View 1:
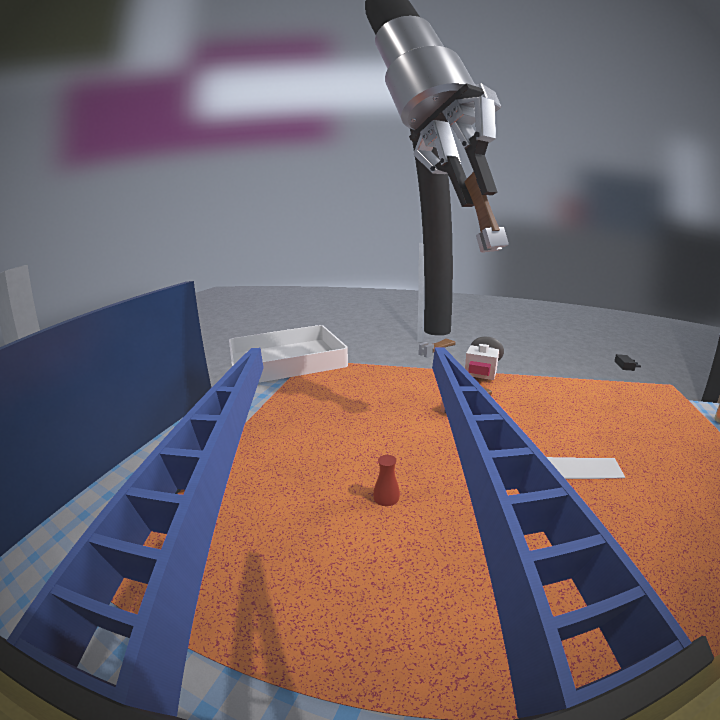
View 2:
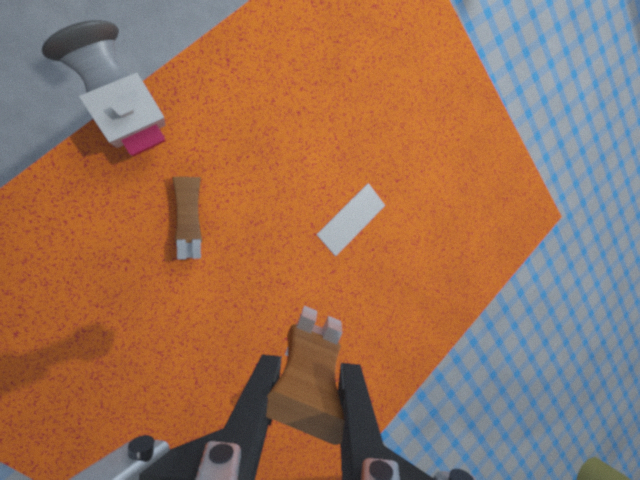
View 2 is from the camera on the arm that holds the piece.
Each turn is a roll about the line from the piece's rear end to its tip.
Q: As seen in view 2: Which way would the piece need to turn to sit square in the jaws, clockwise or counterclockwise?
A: Counterclockwise
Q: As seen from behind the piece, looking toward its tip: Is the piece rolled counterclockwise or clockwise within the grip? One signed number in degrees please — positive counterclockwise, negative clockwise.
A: -17
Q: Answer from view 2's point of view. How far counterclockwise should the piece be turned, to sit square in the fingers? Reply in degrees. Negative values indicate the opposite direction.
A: 17
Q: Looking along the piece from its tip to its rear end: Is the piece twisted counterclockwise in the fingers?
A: Yes
